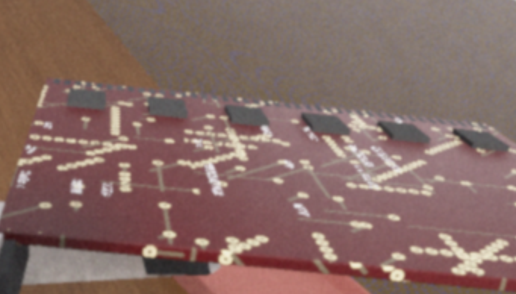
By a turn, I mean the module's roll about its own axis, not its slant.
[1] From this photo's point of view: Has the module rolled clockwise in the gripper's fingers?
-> Yes
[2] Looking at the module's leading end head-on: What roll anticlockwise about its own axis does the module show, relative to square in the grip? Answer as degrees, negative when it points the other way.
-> 6
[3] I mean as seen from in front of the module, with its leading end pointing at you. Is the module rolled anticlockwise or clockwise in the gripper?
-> Anticlockwise
